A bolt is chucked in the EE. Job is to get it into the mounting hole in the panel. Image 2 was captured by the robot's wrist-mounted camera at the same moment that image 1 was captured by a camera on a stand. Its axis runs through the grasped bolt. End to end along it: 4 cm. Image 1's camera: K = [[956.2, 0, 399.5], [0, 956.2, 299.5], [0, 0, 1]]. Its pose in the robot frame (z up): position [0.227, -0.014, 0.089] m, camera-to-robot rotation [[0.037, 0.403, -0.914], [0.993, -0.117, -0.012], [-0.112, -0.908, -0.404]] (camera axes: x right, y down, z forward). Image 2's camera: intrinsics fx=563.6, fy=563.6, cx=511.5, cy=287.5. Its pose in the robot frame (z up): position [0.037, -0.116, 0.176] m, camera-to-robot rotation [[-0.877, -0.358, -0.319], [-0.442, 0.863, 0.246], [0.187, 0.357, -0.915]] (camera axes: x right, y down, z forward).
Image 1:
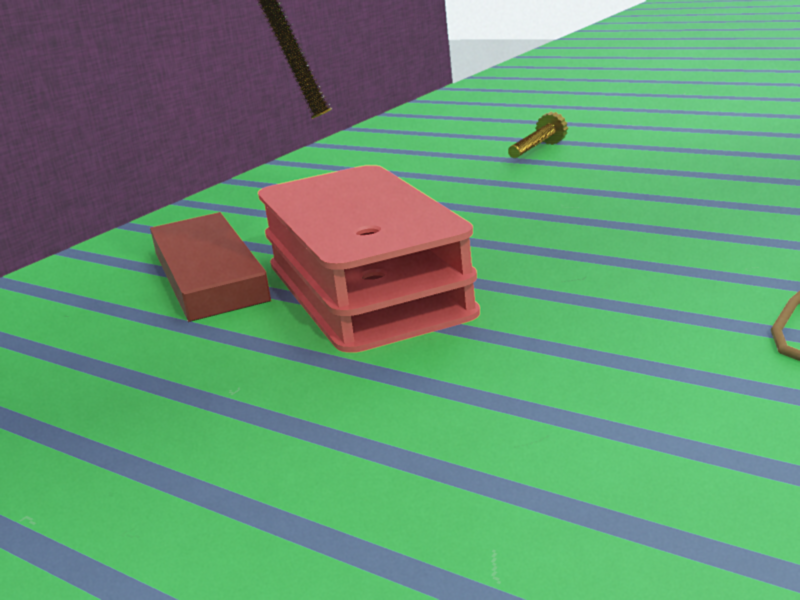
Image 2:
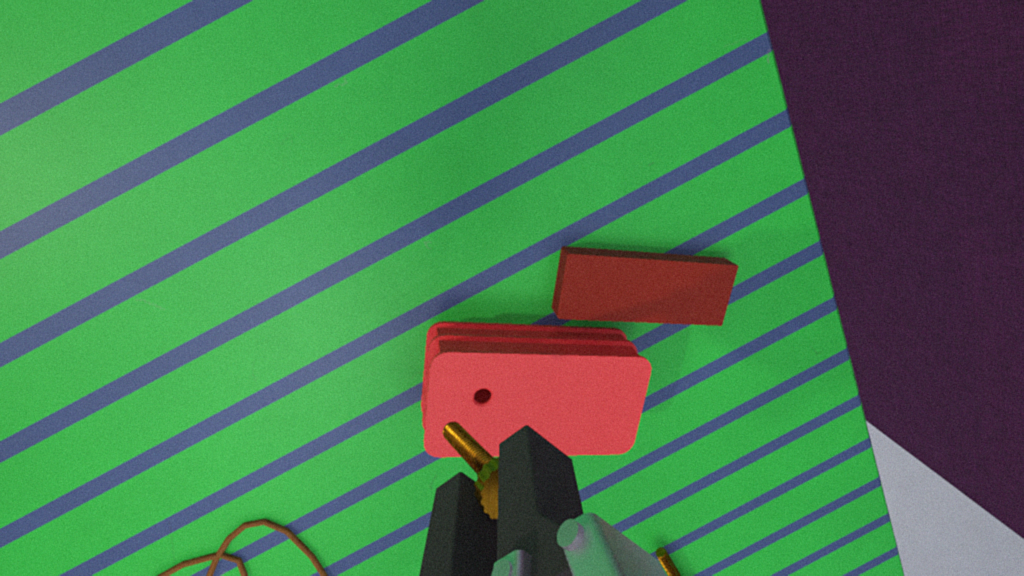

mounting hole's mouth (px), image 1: (367, 230)
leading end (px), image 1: (321, 114)
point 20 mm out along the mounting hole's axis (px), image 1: (358, 163)
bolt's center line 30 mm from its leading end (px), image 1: (268, 2)
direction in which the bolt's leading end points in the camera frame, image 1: [0.41, 0.87, 0.26]
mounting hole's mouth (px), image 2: (483, 397)
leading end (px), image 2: (451, 430)
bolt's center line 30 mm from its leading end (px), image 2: (492, 472)
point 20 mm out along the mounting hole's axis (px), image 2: (491, 428)
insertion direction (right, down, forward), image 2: [-0.19, -0.36, 0.92]
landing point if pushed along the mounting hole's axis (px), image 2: (441, 365)
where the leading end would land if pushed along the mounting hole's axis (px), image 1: (342, 257)
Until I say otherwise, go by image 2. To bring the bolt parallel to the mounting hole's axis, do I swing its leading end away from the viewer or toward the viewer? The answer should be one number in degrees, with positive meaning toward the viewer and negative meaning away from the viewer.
10
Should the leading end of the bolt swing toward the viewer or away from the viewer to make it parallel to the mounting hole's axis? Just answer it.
toward
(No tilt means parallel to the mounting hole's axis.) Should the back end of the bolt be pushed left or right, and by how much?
Left, 16°
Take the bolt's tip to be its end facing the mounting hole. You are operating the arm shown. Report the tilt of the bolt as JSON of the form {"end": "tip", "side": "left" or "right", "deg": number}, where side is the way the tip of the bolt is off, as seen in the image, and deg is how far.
{"end": "tip", "side": "left", "deg": 16}
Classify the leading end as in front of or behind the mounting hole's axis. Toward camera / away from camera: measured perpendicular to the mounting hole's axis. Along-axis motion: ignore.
in front
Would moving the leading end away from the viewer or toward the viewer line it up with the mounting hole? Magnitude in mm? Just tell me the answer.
away, 16.9 mm
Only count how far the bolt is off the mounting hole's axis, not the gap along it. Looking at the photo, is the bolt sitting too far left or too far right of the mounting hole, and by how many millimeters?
Too far left, 12.3 mm
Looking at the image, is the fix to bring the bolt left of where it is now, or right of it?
The fix is to bring it right.
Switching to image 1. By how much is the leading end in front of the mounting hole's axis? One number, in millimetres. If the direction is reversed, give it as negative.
19.4
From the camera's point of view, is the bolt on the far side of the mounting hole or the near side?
The near side
